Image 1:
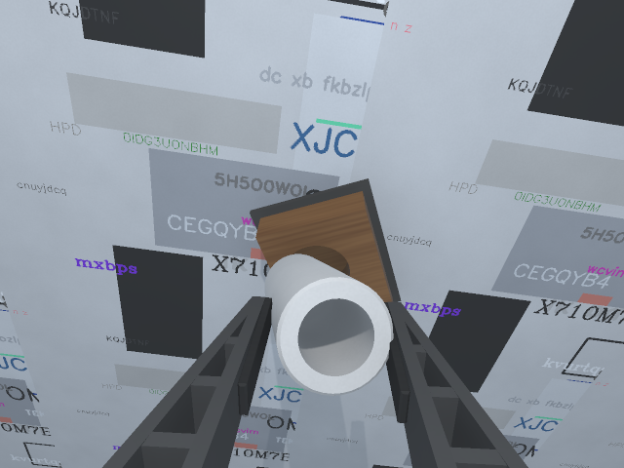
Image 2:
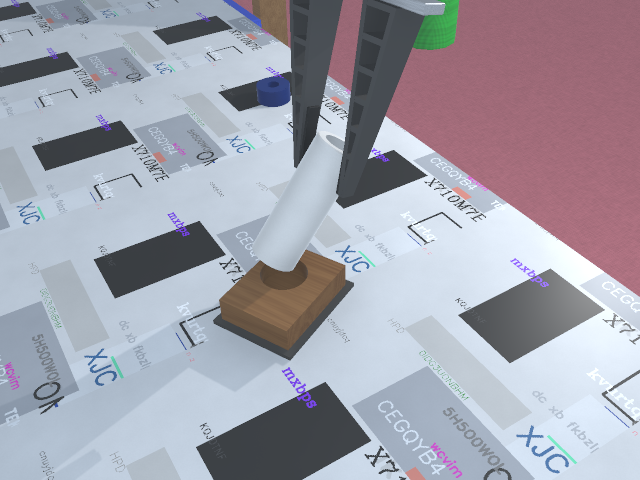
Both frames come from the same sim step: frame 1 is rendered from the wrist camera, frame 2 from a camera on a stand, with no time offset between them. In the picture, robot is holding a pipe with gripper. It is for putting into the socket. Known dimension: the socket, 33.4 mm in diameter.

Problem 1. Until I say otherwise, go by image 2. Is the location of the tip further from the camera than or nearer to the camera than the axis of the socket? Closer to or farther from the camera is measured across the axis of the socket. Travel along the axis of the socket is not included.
further
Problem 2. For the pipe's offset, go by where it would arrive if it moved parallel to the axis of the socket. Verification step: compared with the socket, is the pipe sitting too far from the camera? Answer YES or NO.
YES
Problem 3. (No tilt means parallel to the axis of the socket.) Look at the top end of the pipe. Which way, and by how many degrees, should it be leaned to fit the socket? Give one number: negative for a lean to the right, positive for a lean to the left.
+32°
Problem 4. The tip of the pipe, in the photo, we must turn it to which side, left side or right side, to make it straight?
right
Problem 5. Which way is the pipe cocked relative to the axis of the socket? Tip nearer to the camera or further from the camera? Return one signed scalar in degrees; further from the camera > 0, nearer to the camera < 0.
-10
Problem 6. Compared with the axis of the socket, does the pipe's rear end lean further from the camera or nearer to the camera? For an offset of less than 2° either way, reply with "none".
further
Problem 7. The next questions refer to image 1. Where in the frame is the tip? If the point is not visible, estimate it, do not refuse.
[298, 287]
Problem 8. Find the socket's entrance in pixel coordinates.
[317, 272]
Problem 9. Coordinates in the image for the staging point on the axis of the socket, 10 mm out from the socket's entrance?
[316, 285]
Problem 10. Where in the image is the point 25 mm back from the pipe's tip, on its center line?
[304, 295]
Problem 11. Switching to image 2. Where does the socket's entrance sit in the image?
[284, 273]
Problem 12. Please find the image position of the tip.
[273, 256]
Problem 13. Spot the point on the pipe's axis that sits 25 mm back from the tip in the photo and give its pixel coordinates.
[290, 227]
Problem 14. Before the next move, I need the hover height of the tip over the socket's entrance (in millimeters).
10.3
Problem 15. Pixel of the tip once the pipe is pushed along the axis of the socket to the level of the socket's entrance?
[274, 267]
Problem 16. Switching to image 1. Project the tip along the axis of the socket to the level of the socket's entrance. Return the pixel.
[299, 274]
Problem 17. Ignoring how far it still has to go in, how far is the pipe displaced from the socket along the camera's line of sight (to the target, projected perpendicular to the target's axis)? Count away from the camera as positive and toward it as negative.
+1.8 mm
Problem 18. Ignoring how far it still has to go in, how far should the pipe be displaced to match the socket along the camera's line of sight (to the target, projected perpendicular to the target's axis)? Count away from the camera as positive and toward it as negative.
-1.8 mm
